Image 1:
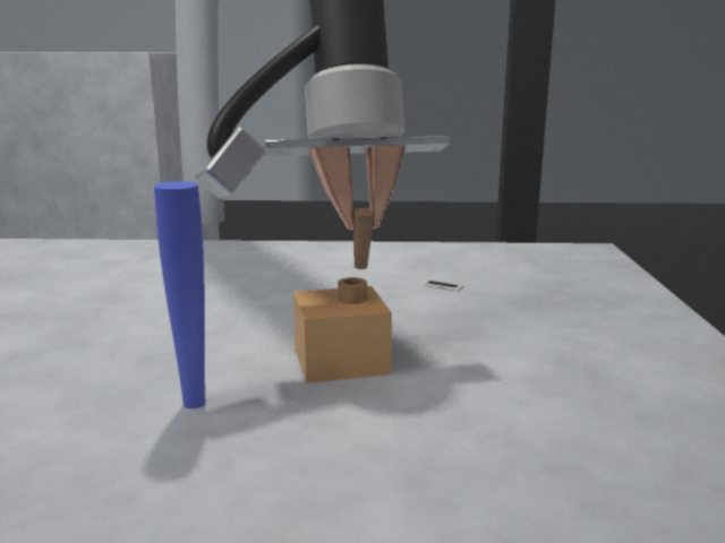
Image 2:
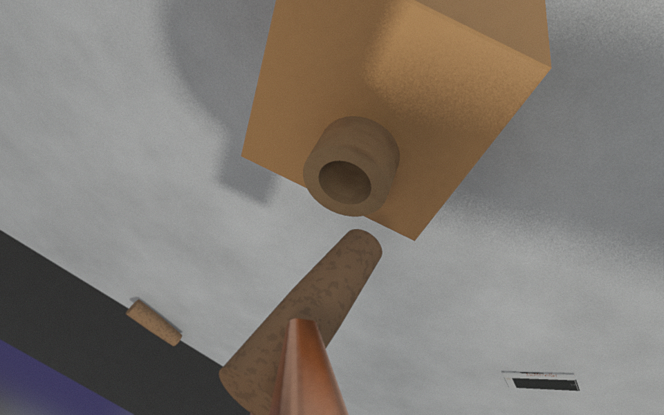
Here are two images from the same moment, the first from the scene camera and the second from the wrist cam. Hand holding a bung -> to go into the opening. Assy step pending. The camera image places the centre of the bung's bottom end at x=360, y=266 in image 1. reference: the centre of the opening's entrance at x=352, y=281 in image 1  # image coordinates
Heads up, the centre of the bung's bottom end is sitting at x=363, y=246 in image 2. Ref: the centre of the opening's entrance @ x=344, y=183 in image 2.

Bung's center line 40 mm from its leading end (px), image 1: x=363, y=217
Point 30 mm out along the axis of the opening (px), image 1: x=352, y=241
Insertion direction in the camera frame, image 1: [0.00, 0.95, 0.30]
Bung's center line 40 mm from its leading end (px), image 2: x=262, y=377
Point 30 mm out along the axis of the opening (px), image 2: x=299, y=277
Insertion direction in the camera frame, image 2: [0.31, -0.65, 0.70]
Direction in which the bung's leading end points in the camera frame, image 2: [0.51, -0.53, 0.68]
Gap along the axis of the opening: 7.9 mm
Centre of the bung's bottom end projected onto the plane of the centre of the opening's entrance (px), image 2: x=371, y=224
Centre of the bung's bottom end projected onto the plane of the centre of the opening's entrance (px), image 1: x=360, y=276
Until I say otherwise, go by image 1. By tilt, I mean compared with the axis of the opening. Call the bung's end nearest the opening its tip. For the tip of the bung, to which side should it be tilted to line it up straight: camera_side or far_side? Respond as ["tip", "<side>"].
["tip", "camera_side"]
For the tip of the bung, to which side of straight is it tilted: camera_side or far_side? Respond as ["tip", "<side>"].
["tip", "far_side"]
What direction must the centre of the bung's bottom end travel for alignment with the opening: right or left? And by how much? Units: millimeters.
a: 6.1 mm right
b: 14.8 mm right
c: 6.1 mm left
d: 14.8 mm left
c
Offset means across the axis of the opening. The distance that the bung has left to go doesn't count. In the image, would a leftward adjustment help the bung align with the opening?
Yes
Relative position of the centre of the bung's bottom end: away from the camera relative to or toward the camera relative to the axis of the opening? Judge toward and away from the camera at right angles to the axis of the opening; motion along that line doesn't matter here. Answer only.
Away
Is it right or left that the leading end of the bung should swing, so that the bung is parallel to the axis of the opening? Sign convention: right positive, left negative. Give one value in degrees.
2.9
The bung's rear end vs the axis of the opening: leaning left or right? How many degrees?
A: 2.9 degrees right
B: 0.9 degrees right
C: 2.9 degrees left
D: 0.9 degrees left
A
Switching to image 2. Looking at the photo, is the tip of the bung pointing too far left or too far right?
It's pointing too far right.
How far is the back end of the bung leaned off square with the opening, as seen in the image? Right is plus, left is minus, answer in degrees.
-12.9°
